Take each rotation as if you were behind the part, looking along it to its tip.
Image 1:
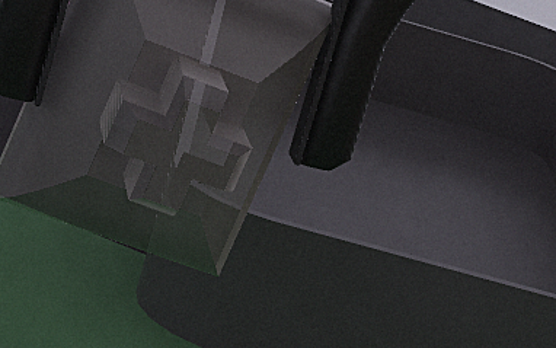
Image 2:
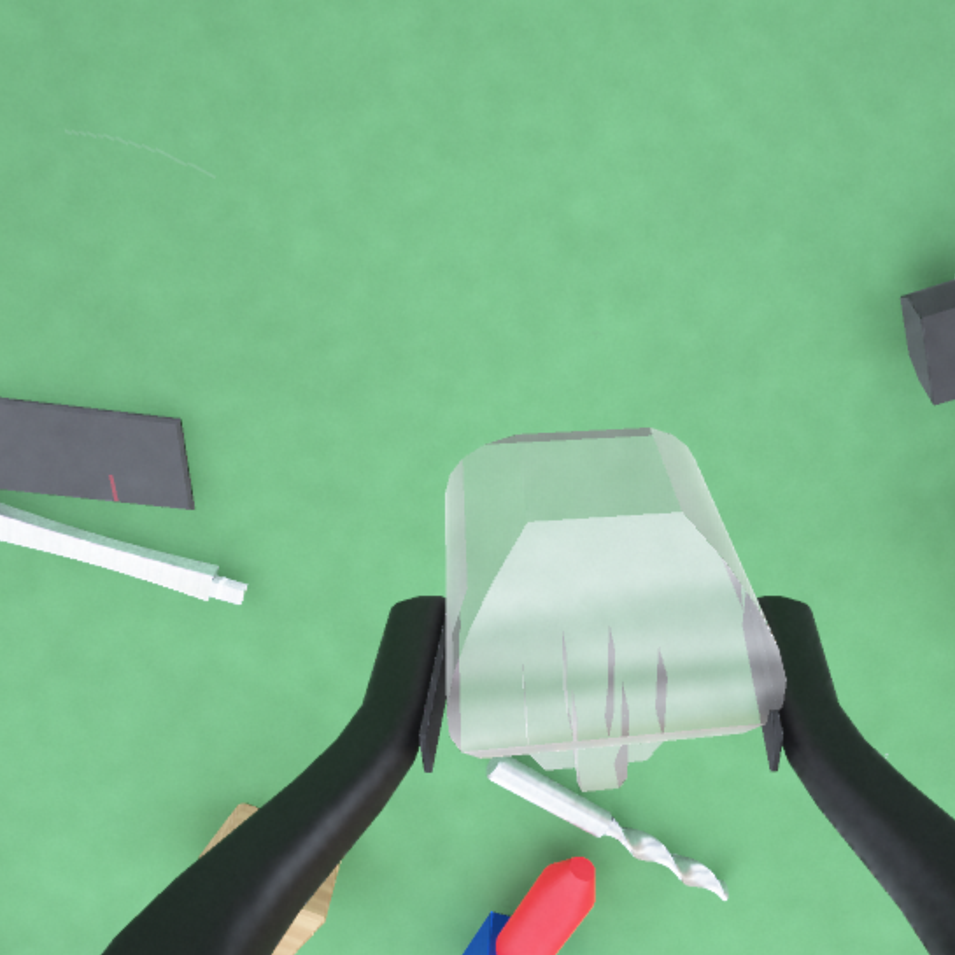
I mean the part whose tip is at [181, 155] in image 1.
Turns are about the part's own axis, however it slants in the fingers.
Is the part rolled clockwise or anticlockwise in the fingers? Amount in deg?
8° anticlockwise
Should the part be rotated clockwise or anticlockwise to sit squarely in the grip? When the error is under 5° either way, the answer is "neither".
Clockwise
